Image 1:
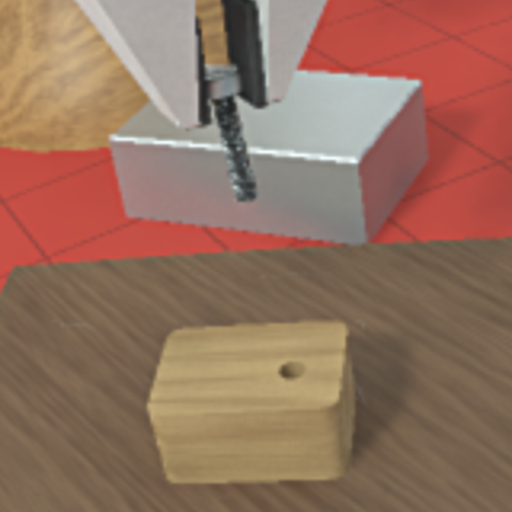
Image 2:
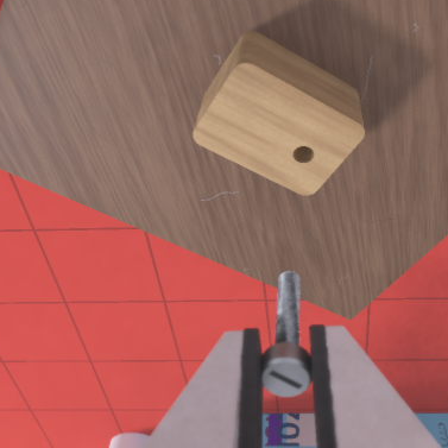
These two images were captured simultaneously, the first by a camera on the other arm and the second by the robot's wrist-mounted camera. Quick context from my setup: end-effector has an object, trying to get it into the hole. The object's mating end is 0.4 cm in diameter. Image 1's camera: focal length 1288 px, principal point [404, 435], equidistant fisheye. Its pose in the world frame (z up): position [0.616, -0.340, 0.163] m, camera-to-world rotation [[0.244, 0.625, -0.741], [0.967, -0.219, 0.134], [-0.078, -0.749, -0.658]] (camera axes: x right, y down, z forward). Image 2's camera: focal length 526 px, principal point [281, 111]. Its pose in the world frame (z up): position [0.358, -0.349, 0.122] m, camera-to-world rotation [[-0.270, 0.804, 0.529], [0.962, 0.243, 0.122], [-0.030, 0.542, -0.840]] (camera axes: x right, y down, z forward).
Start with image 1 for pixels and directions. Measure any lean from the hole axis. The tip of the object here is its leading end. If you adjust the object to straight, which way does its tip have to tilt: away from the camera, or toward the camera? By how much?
Away from the camera, 10.4 degrees
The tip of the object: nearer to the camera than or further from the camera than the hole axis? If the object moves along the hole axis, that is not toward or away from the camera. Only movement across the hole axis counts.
Nearer
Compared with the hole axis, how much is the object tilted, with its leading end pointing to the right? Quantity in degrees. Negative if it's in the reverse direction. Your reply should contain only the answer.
4.2
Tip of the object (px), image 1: [247, 198]
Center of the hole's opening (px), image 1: [292, 370]
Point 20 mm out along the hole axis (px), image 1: [277, 279]
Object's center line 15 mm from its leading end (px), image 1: [226, 113]
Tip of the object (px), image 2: [289, 278]
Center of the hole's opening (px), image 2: [303, 154]
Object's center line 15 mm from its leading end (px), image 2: [287, 342]
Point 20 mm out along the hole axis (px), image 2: [304, 212]
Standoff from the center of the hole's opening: 37.2 mm
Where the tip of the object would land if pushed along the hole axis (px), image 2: [292, 154]
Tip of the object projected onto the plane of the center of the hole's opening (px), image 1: [278, 375]
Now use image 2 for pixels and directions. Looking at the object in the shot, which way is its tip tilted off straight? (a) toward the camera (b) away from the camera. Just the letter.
b
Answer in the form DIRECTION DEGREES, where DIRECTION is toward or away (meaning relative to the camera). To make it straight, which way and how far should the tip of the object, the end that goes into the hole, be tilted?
toward 11.2
